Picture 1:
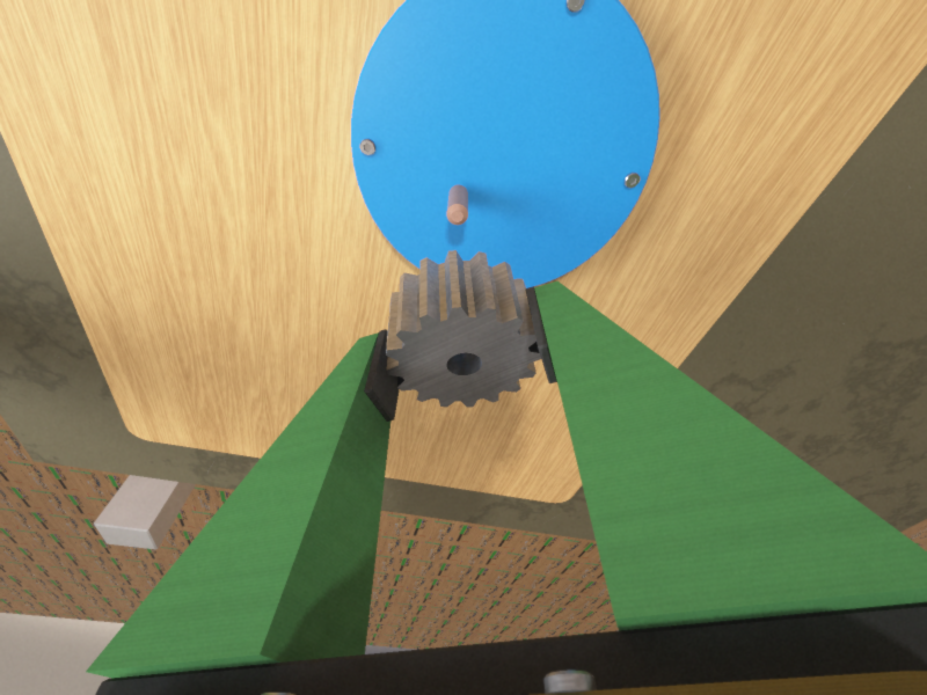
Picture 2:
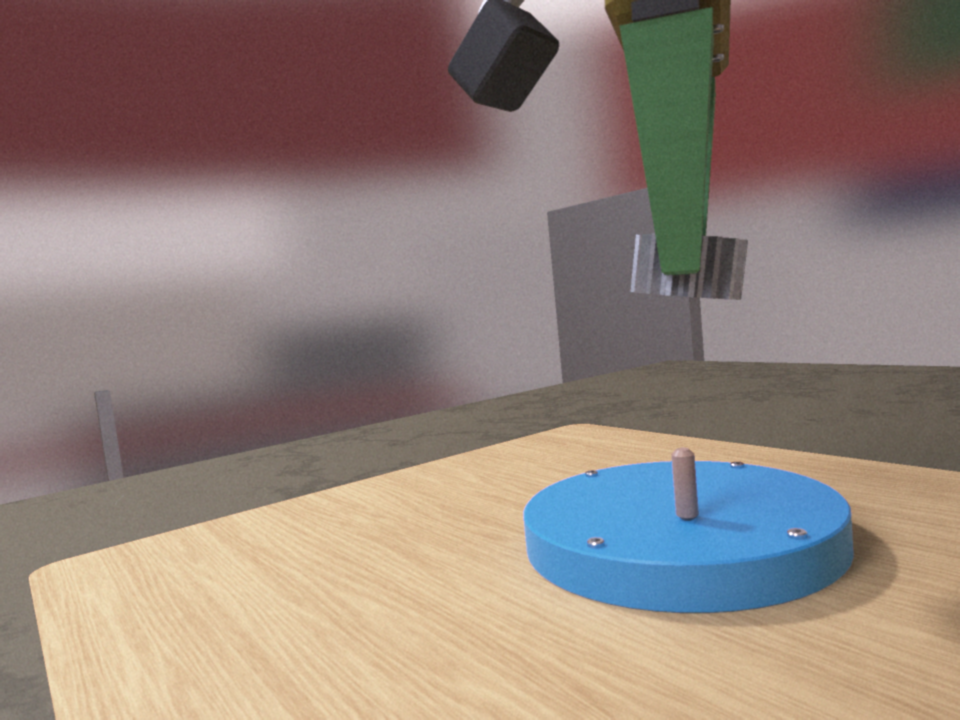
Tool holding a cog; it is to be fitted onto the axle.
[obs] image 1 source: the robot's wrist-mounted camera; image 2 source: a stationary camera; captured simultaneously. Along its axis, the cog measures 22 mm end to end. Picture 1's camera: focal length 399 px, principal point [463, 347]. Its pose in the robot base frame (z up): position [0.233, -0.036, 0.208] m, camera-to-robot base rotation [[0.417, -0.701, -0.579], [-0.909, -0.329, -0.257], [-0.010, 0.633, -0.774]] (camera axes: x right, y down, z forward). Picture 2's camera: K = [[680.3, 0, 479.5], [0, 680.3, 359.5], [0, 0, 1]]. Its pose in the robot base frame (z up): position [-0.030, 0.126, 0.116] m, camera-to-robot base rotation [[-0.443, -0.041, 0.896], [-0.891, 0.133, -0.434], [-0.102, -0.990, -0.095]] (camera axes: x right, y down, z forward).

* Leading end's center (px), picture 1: [459, 308]
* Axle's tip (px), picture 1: [457, 216]
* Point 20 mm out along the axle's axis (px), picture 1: [456, 236]
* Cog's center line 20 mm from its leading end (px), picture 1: [463, 358]
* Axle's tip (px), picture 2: [682, 449]
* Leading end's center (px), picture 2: [684, 295]
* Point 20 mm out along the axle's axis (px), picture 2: [678, 399]
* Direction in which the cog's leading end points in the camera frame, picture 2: [-0.07, 0.99, 0.14]
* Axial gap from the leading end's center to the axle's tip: 60.6 mm
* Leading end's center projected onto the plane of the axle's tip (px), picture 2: [696, 448]
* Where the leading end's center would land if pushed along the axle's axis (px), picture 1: [462, 227]
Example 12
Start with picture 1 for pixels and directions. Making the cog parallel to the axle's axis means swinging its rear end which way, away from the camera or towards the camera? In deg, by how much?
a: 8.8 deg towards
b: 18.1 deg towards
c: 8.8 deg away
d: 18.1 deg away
a
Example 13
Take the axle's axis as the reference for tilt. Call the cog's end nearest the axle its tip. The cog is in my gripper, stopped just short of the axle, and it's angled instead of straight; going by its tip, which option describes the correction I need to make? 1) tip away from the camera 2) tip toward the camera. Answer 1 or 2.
1
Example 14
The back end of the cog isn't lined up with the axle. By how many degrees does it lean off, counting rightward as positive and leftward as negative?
+4.6°
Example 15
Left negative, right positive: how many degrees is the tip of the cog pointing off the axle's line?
-4.6°
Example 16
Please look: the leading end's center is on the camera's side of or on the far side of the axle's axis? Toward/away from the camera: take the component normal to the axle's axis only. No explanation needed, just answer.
Far side
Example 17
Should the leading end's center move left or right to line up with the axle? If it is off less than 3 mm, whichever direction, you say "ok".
ok
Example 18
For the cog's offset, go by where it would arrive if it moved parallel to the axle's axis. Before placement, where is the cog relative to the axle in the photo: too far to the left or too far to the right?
It's too far to the right.
